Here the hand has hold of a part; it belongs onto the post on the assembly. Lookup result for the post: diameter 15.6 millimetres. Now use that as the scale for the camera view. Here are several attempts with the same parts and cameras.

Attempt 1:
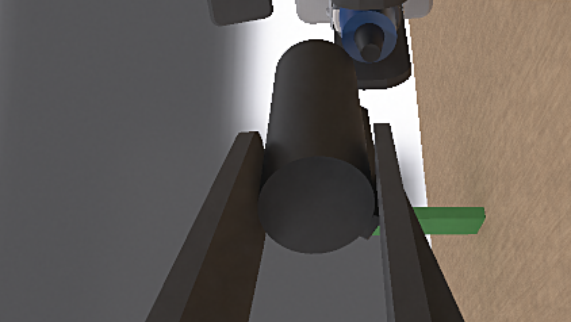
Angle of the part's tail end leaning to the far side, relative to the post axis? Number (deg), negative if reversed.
1
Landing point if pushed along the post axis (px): (316, 67)

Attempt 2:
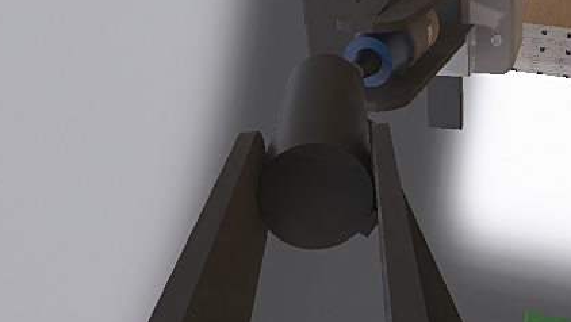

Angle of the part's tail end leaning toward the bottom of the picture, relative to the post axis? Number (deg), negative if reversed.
1
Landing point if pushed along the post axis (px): (347, 73)

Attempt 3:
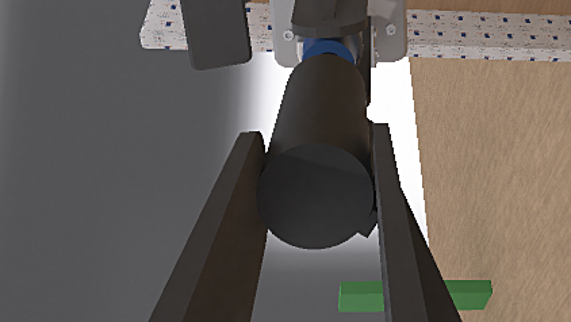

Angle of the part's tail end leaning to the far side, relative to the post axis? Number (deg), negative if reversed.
0
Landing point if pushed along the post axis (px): (326, 79)

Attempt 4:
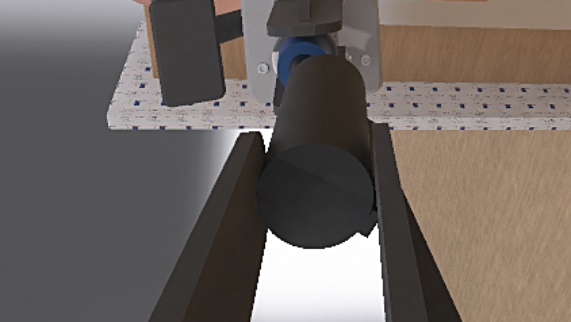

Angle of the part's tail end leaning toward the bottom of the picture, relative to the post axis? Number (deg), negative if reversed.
7
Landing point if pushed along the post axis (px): (325, 82)

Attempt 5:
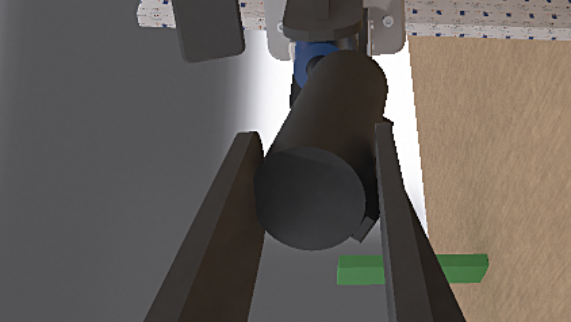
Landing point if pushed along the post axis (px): (348, 84)

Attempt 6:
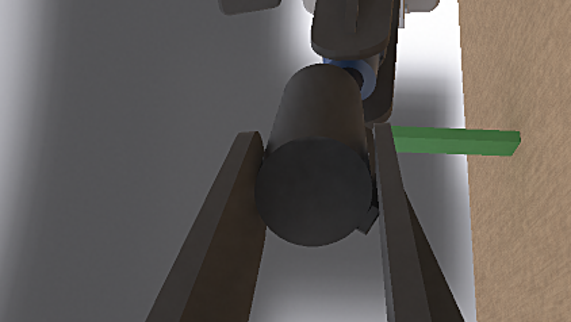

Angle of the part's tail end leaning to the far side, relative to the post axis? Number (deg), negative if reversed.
-18
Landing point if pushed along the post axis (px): (323, 94)

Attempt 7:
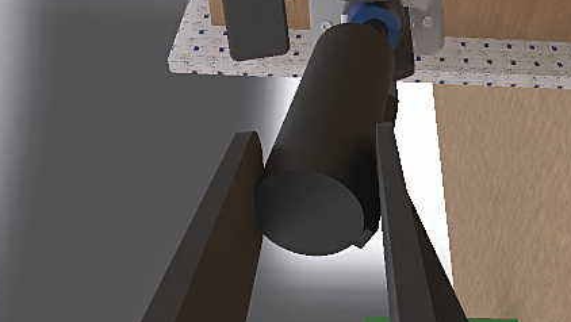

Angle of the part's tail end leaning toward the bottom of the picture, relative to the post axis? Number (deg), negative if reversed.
18
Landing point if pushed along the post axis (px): (355, 43)

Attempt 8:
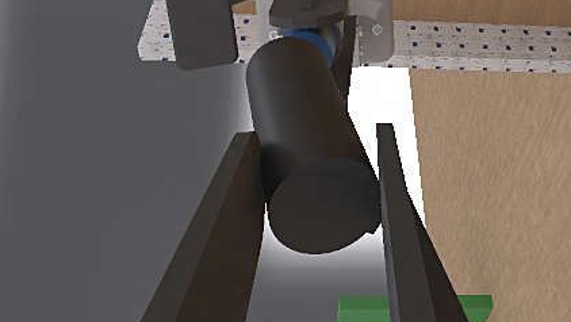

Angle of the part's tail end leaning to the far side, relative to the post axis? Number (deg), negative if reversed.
6
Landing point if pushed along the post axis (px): (291, 60)
